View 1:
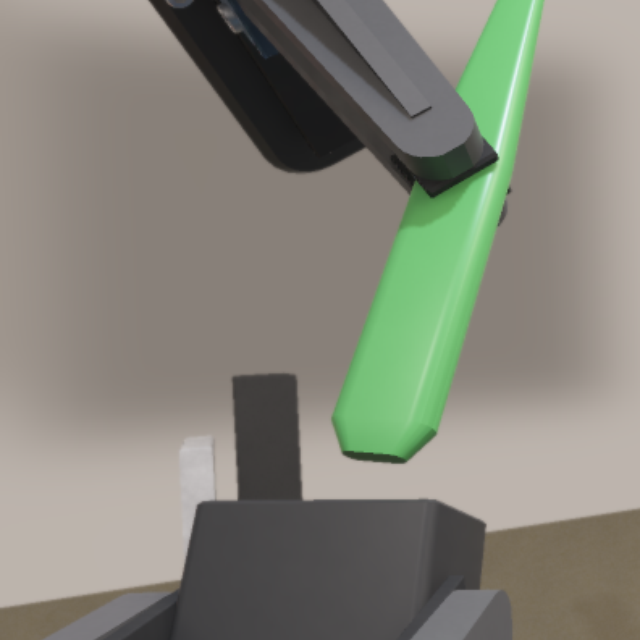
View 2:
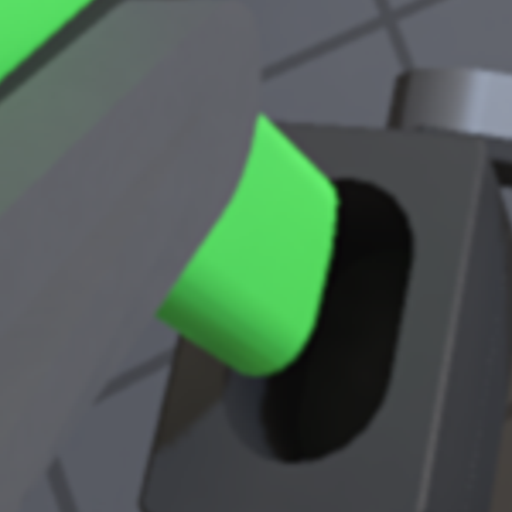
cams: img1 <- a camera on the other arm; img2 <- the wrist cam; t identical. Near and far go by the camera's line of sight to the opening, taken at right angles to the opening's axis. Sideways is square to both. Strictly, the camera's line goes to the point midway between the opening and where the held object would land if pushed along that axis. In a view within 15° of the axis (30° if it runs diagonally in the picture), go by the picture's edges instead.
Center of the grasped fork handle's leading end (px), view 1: (374, 457)
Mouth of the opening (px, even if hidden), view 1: (353, 512)
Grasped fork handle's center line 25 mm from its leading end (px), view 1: (430, 281)
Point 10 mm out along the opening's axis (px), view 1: (365, 428)
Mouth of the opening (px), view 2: (321, 315)
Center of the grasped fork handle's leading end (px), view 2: (298, 285)
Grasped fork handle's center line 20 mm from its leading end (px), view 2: (200, 204)
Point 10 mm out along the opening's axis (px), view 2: (300, 297)
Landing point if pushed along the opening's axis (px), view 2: (312, 297)
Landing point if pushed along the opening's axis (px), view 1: (366, 513)
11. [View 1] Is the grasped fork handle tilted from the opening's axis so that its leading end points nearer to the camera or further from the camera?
Nearer
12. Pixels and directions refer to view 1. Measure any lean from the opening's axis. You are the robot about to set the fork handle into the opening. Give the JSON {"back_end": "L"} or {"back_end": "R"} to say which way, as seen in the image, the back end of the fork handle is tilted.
{"back_end": "R"}
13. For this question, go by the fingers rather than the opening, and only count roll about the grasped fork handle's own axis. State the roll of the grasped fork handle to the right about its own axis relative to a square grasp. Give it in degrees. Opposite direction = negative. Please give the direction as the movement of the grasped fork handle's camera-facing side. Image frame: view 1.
0
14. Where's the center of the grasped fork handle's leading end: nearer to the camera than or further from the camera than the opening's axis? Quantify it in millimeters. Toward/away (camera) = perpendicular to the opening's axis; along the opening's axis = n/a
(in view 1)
0.3 mm further
